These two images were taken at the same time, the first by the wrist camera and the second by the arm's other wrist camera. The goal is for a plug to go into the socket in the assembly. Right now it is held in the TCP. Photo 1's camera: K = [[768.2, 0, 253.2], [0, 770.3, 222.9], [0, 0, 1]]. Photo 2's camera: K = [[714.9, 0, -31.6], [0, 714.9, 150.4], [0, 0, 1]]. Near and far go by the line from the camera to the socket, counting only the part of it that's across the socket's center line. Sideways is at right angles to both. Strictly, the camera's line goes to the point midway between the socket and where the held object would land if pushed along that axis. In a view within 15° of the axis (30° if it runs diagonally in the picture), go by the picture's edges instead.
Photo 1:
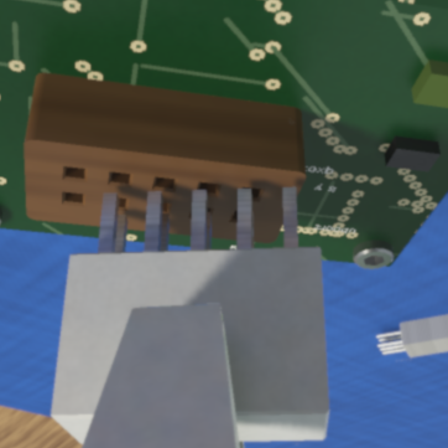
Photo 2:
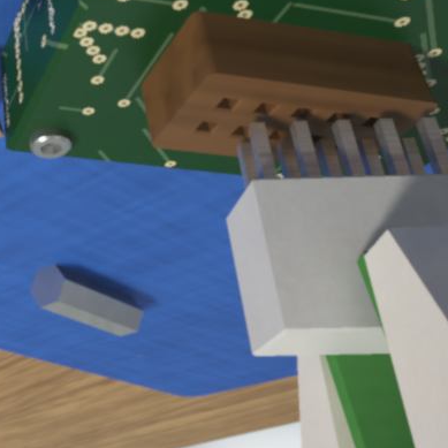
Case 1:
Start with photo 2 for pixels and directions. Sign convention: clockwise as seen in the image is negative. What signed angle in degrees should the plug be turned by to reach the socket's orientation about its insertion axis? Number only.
-16

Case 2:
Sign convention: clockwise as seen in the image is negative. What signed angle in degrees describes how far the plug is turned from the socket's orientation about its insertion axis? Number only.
16

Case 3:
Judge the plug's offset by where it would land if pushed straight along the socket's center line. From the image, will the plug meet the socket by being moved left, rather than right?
Yes

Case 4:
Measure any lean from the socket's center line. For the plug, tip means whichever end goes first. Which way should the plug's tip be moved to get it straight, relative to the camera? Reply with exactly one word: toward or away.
away

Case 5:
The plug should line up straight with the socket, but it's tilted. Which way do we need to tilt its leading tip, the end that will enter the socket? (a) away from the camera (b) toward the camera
a

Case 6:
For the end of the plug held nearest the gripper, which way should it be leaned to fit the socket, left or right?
right
